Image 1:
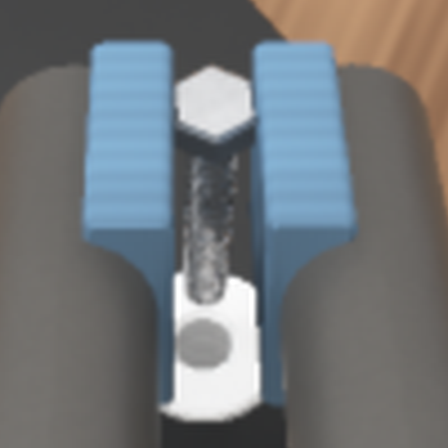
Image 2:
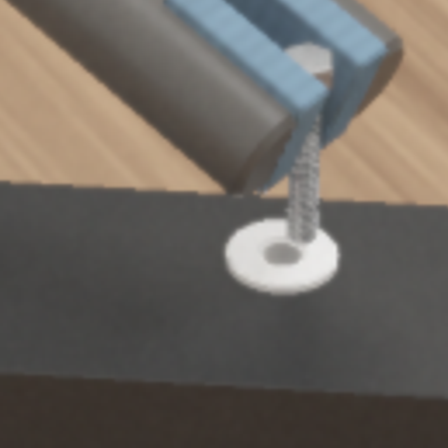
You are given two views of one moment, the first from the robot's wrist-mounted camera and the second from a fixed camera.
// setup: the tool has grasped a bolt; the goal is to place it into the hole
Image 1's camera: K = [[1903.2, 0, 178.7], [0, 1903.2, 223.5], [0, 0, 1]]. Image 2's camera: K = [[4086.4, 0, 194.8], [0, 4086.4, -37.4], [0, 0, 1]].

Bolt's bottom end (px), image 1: (204, 289)
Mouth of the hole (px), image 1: (203, 340)
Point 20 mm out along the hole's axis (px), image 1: (208, 217)
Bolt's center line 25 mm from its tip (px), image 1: (213, 122)
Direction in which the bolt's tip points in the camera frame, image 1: [-0.01, 0.53, 0.85]
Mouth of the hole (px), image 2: (282, 250)
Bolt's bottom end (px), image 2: (301, 236)
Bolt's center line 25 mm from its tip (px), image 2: (307, 75)
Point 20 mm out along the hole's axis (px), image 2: (286, 122)
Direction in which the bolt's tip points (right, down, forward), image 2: [-0.01, 0.84, 0.54]
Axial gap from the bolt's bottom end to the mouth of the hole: 4 mm
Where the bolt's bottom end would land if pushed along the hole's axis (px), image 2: (300, 259)
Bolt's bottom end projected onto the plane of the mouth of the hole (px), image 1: (203, 310)
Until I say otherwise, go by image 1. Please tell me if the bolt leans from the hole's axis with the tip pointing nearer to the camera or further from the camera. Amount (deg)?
0.0°
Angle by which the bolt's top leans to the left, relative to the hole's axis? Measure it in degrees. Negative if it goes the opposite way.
-0.5
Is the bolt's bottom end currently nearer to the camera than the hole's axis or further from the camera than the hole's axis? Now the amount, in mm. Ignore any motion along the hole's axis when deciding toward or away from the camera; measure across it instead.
Further, 3 mm
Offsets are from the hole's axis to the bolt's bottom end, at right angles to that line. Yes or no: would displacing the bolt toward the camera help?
Yes
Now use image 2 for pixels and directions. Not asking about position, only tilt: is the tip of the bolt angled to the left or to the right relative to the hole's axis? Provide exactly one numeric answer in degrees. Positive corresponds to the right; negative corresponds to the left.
0.3
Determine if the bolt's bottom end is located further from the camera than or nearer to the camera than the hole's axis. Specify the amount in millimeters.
Nearer, 2 mm
